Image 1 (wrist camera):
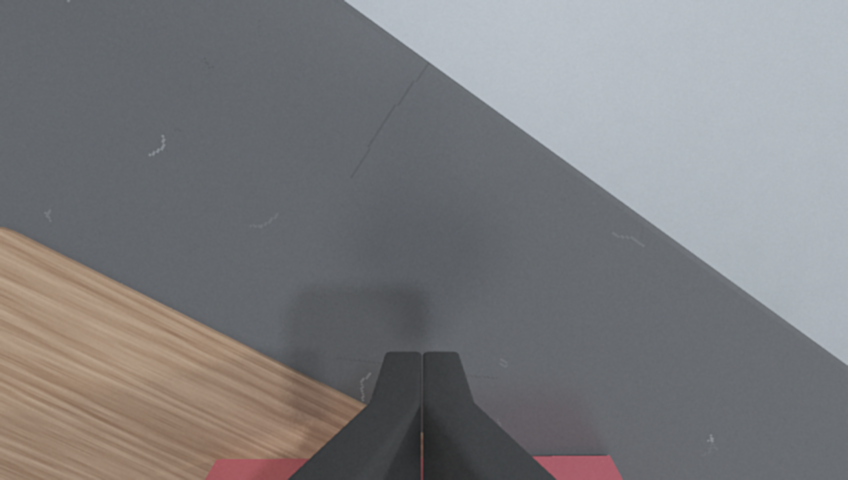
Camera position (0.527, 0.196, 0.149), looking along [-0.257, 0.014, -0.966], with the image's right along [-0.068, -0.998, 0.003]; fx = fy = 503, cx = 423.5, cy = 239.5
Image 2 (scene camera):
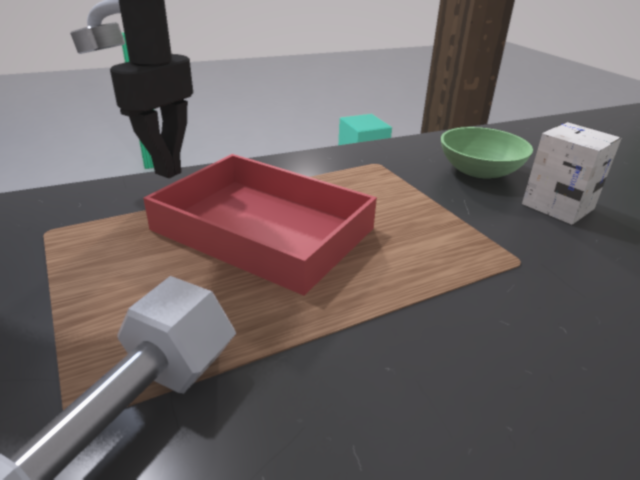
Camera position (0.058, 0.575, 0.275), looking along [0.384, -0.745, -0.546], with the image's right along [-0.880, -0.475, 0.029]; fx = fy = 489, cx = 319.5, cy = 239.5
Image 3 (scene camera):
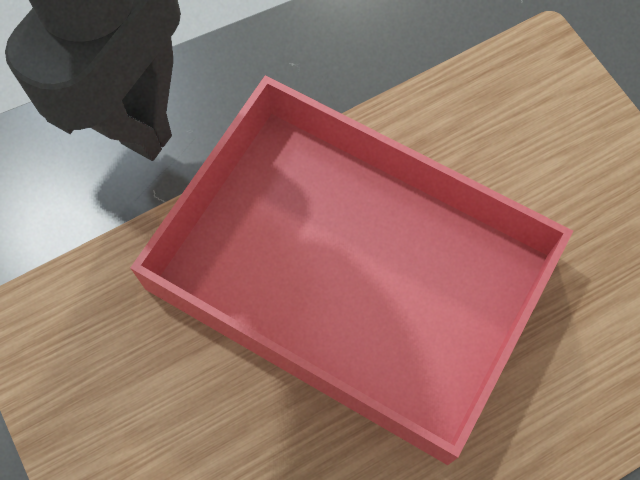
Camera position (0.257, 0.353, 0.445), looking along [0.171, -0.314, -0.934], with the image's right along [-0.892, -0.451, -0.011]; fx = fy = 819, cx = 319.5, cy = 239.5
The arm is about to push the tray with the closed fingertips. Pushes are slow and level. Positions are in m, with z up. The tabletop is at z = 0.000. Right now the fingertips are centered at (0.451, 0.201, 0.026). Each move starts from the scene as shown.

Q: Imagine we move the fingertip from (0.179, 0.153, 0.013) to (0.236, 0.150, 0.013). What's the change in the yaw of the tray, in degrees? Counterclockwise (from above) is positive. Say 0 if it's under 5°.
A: 9

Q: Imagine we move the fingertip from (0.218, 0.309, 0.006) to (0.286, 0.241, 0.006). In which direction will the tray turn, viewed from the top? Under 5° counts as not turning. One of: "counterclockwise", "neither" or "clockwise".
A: counterclockwise

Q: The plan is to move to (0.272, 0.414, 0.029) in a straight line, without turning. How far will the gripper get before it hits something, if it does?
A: About 0.045 m

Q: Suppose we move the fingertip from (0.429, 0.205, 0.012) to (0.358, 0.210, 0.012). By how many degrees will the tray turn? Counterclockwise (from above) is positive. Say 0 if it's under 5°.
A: 0

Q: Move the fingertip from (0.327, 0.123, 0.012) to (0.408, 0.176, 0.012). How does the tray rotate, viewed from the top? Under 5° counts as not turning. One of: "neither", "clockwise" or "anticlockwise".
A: anticlockwise

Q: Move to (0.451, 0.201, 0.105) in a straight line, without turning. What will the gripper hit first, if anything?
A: Nothing

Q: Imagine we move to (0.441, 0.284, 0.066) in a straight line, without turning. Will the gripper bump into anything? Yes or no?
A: No

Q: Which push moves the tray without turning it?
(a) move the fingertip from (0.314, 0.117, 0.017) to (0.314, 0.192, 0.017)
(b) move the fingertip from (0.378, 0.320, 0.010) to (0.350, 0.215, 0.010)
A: (a)
